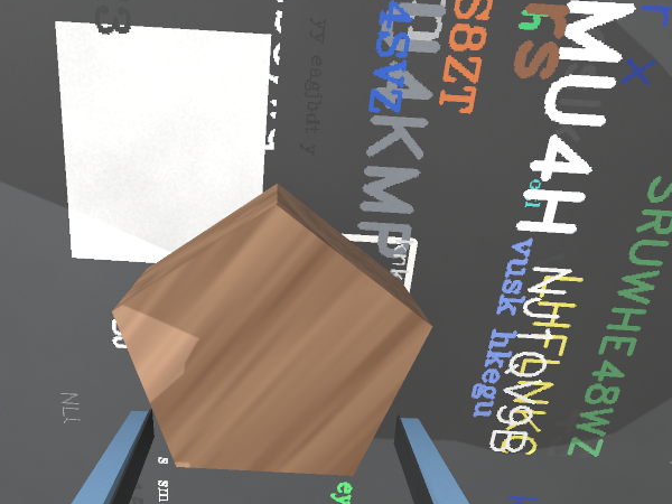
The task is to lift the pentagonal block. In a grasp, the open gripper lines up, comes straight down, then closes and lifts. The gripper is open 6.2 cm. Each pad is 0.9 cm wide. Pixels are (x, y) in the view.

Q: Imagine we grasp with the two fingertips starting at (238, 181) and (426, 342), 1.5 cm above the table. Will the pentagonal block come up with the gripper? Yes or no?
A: Yes
